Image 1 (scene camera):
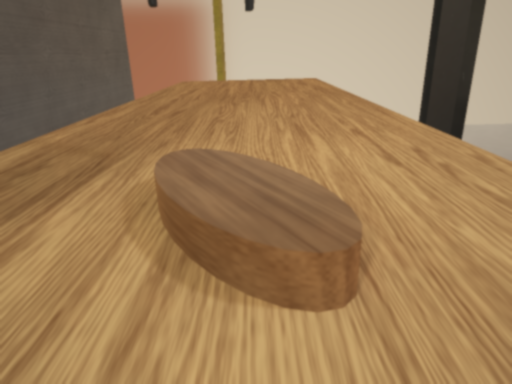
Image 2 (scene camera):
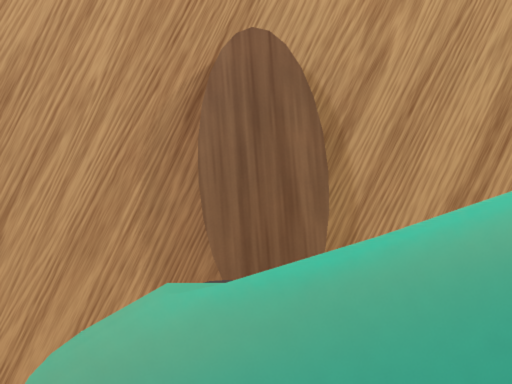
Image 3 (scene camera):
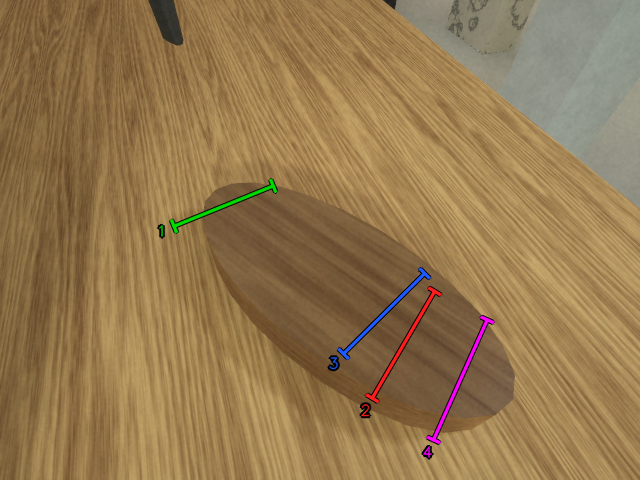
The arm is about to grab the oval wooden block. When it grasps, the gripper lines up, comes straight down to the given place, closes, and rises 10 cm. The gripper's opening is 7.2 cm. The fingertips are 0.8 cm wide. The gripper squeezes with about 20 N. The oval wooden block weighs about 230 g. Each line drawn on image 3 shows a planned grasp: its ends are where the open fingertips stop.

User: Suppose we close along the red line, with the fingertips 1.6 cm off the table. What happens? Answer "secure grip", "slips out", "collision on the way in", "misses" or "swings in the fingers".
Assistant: collision on the way in
